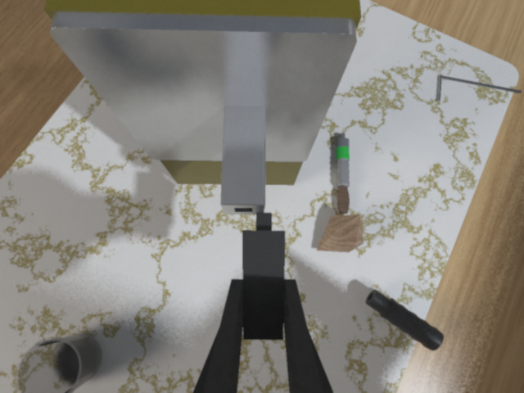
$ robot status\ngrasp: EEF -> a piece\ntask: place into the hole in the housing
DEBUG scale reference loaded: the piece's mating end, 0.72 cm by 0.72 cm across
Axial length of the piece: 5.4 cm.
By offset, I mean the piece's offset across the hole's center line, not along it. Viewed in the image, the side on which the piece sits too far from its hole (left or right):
Right
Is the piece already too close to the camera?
No
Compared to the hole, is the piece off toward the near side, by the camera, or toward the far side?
Toward the far side, 6 mm.
